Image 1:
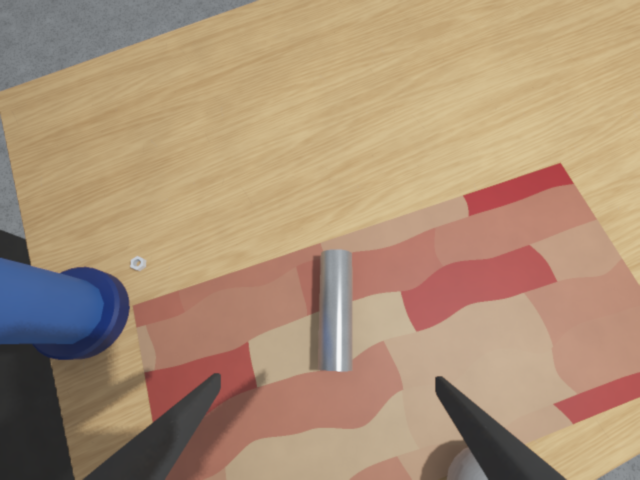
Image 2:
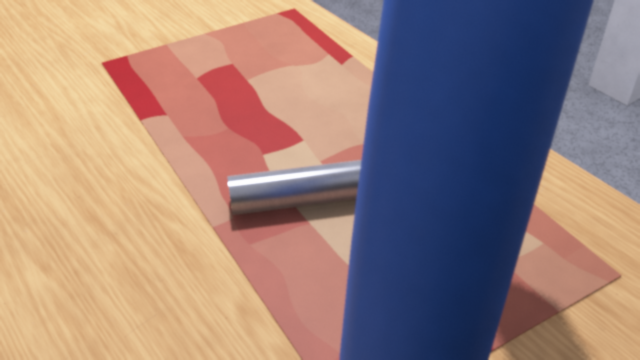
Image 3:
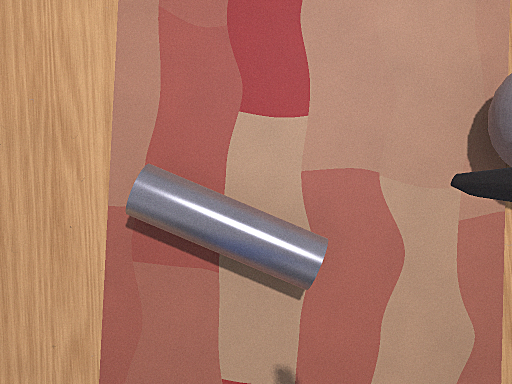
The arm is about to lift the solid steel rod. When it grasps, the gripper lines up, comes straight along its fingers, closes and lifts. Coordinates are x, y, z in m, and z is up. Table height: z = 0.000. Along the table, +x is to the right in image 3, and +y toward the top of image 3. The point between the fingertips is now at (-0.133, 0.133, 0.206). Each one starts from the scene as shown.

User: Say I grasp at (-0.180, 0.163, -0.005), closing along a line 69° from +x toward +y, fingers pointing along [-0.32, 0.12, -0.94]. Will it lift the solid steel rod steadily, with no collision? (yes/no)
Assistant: no

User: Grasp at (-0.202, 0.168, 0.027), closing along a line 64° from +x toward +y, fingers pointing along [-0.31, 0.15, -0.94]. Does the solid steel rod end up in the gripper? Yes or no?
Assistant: No

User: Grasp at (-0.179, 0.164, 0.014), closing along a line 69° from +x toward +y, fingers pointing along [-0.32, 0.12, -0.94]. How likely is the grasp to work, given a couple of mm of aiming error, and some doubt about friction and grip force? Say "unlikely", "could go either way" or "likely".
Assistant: likely

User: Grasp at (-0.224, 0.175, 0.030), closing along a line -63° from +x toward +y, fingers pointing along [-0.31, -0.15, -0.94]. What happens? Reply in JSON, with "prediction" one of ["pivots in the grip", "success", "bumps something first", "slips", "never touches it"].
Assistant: {"prediction": "slips"}
